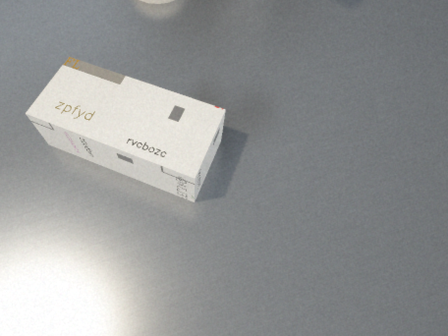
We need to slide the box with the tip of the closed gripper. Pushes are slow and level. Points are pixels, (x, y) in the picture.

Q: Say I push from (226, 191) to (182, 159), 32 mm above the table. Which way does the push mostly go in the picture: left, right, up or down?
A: left

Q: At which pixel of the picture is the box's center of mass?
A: (130, 128)

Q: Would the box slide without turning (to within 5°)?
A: Yes.
